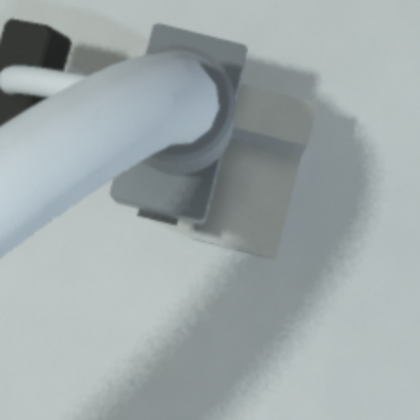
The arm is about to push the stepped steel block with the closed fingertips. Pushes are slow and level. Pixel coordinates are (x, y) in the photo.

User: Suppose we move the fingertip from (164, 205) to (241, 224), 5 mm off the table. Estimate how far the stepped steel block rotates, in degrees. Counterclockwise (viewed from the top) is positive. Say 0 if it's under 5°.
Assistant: 29
